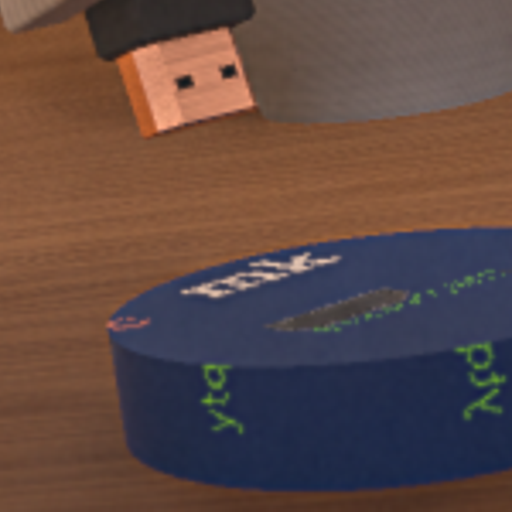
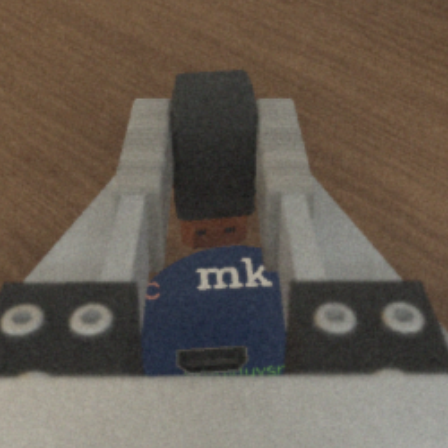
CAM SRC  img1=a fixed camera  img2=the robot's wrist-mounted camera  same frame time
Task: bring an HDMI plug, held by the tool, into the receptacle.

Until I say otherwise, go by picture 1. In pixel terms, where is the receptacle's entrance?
(344, 310)
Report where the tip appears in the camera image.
(207, 122)
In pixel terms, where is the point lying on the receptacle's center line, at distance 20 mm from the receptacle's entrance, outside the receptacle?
(310, 102)
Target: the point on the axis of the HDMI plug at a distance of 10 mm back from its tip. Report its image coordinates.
(176, 30)
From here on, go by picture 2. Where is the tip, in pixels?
(214, 241)
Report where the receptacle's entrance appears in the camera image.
(212, 360)
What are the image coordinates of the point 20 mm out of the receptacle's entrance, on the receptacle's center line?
(215, 309)
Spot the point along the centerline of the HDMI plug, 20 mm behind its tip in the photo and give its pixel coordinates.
(213, 161)
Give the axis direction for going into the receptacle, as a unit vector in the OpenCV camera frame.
[-0.04, 0.72, 0.70]
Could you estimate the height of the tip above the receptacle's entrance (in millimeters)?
17.3
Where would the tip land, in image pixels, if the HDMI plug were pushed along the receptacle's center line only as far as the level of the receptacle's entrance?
(212, 286)
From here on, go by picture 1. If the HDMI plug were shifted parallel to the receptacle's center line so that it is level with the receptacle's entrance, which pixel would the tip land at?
(234, 289)
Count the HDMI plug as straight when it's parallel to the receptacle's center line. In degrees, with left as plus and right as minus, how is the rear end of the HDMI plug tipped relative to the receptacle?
+10°
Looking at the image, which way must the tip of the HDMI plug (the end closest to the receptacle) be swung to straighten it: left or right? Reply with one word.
left
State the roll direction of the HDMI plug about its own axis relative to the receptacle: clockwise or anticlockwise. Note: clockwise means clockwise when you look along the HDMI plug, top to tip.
anticlockwise
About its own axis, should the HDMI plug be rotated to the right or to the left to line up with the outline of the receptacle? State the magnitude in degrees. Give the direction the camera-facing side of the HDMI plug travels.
4° left
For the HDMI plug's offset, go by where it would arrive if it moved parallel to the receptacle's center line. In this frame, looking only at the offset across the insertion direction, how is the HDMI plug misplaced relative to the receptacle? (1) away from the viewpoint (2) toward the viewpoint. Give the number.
1
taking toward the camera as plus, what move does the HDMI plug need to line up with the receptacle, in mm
+15.4 mm
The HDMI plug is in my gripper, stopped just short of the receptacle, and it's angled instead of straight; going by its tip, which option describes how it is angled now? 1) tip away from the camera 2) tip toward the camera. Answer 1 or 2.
2
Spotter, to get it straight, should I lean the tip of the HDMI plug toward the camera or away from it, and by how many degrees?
Away from the camera, 12°
